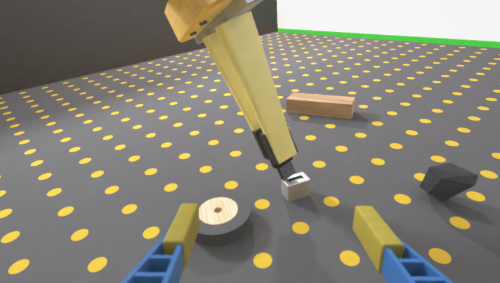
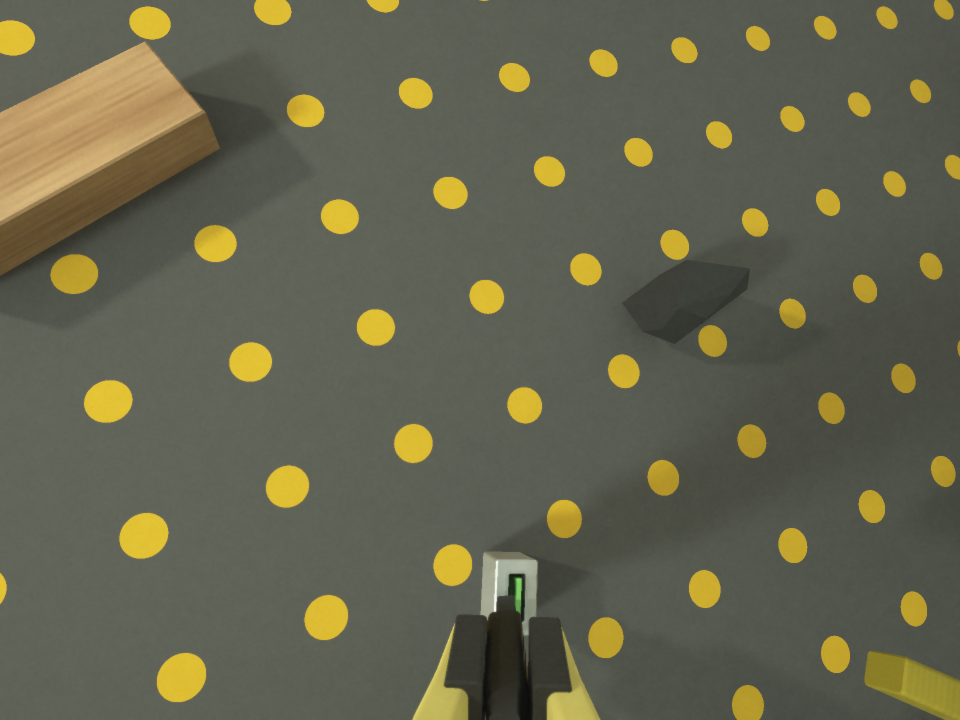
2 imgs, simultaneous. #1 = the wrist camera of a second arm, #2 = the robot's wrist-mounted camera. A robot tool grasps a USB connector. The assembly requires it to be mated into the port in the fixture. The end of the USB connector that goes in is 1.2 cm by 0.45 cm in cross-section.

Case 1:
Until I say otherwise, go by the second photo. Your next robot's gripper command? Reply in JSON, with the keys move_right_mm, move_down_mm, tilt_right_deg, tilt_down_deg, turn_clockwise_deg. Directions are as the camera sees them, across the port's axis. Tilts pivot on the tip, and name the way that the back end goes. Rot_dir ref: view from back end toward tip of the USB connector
{"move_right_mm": 3.0, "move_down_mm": -4.3, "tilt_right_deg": 16, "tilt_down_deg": -14, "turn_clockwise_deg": 11}
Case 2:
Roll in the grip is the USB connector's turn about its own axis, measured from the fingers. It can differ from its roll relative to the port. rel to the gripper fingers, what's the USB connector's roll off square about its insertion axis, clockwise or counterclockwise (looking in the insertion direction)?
counterclockwise
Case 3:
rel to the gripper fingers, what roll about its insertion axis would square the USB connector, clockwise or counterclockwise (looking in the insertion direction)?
clockwise
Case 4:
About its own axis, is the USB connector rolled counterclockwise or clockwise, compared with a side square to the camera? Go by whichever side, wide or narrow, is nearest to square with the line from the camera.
Counterclockwise
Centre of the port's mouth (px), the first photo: (295, 178)
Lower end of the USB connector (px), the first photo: (288, 176)
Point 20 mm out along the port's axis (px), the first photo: (295, 156)
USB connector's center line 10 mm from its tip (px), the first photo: (284, 165)
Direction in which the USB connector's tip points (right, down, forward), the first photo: [0.41, 0.87, 0.29]
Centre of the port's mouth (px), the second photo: (516, 597)
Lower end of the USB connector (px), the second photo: (507, 616)
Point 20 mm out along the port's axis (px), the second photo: (540, 616)
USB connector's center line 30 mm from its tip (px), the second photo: (507, 690)
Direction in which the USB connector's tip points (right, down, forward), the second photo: [0.05, -0.06, 1.00]
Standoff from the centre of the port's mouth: 1.9 mm
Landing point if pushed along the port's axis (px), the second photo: (505, 615)
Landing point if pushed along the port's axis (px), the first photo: (288, 178)
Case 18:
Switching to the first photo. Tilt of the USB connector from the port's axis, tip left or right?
Right
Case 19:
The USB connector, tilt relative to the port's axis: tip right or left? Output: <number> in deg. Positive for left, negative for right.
-21
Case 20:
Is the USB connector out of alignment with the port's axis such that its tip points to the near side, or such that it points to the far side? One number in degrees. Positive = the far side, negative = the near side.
-6
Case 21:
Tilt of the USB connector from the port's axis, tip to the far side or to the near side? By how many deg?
Near side, 6°
